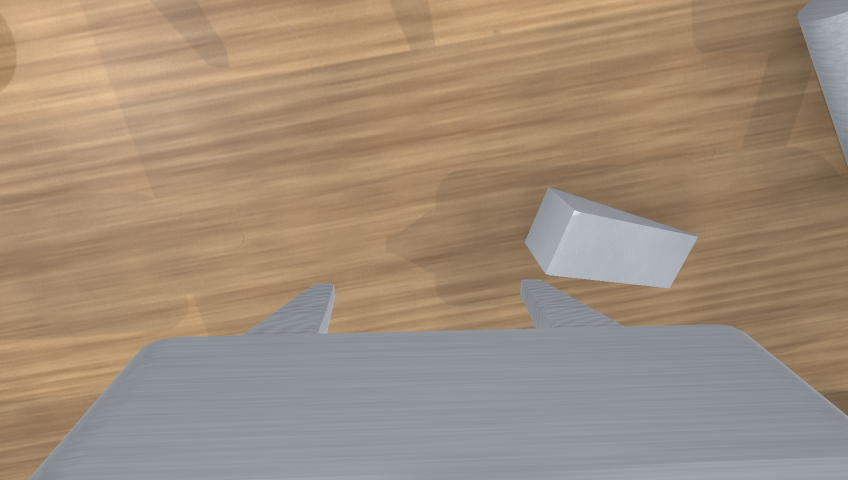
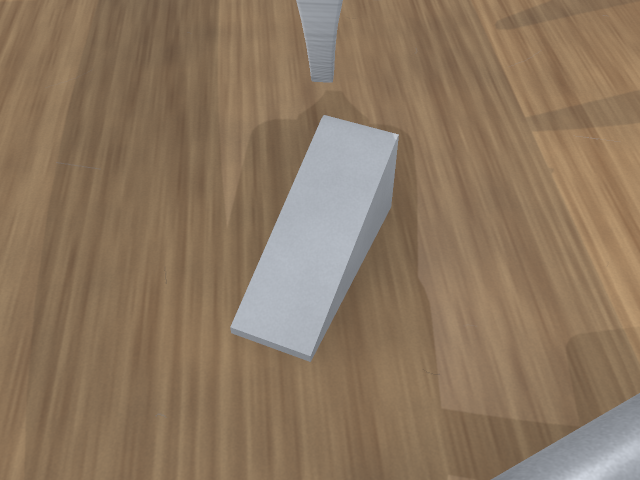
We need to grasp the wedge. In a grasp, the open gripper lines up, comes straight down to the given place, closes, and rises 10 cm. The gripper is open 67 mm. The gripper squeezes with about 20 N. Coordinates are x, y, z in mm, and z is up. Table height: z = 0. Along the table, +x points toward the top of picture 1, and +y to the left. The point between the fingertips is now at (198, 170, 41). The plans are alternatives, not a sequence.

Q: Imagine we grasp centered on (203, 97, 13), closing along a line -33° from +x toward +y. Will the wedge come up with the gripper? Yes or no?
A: Yes

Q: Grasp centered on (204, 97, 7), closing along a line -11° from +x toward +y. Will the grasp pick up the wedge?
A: Yes.

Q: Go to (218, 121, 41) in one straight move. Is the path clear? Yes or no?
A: Yes
